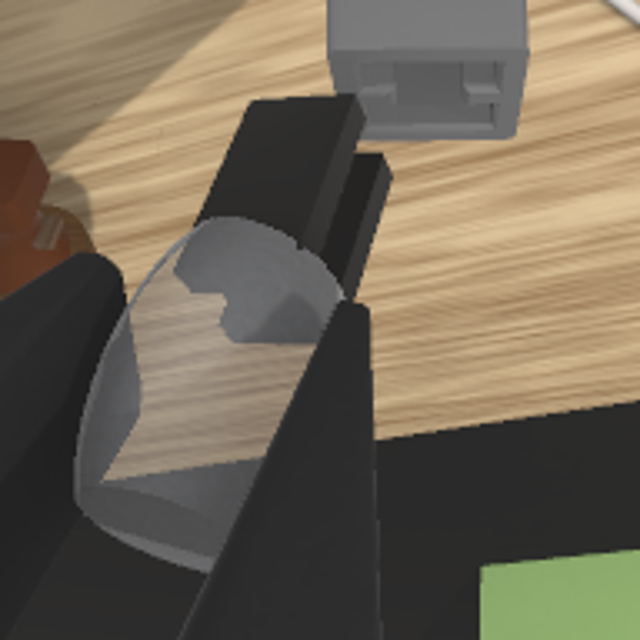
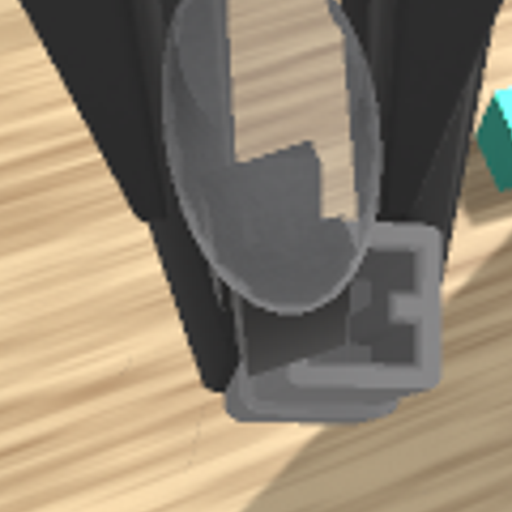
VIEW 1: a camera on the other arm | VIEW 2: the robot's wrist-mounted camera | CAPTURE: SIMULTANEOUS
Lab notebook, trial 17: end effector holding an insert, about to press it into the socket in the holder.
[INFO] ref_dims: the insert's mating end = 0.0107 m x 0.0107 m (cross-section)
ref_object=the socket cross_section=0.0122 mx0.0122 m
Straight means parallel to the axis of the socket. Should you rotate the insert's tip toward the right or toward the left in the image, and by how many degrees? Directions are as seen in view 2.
Toward the left, 13.3°

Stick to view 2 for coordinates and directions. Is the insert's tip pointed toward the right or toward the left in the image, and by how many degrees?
Toward the right, 13.3°

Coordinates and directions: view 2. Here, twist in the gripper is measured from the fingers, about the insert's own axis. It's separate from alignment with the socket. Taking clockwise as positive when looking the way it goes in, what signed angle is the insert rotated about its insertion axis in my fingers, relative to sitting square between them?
-17.9°

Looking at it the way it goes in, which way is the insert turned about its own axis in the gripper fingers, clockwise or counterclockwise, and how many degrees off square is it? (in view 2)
17.9° counterclockwise

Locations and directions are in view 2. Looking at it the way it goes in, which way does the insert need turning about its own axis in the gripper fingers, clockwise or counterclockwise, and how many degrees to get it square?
17.9° clockwise

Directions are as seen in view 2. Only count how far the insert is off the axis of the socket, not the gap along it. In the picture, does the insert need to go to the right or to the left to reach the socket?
It needs to go to the right.

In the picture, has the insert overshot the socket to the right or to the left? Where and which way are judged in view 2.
It has overshot to the left.

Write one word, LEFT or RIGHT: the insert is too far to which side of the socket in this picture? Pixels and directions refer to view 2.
LEFT

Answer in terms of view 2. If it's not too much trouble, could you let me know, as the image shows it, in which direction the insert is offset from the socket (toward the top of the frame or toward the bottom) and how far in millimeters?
Toward the bottom of the frame, 2.3 mm

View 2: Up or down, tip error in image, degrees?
Down 17.1°

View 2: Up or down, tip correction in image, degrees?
Up 17.1°

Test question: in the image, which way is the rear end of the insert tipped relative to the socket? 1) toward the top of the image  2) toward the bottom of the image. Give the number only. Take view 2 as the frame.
1

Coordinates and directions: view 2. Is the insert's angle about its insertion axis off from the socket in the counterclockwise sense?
Yes.

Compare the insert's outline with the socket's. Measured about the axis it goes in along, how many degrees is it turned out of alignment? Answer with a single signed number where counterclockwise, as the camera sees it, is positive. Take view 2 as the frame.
+17.9 degrees
